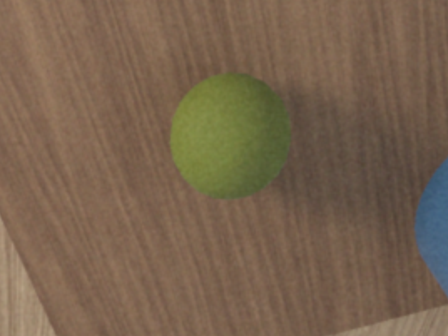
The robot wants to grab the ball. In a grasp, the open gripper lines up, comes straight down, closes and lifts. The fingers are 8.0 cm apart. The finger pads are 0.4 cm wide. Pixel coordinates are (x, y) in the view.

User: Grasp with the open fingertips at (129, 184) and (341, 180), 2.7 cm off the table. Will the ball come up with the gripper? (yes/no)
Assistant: no
